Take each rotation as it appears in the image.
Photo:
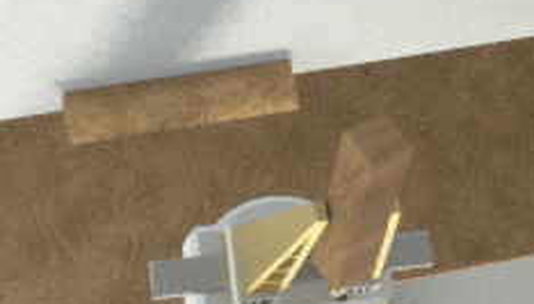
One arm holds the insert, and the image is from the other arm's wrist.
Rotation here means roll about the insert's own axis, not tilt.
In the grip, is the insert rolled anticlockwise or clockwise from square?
anticlockwise

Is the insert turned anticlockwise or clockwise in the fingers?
anticlockwise

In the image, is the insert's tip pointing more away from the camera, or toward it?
toward
